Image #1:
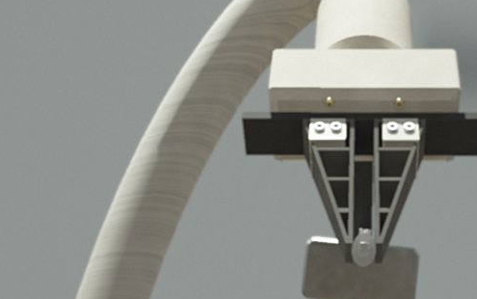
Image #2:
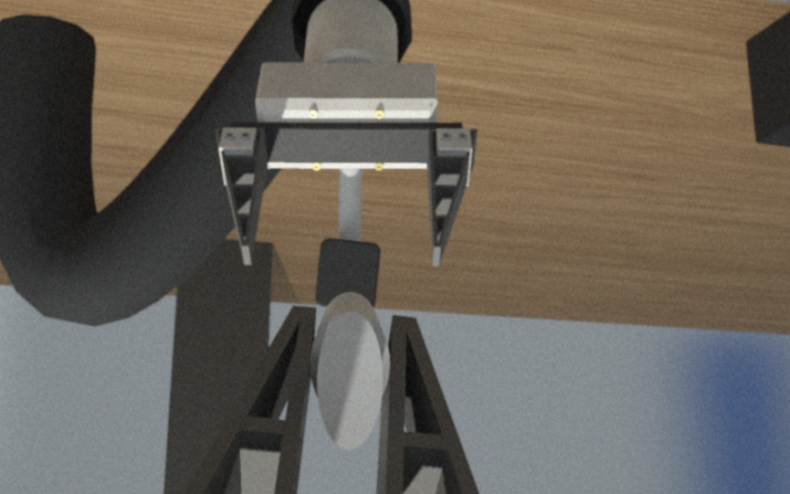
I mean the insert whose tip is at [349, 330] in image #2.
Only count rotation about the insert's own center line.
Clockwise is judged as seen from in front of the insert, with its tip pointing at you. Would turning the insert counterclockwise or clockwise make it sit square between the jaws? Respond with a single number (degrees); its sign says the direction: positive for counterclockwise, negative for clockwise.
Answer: 4
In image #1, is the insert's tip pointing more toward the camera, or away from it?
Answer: toward
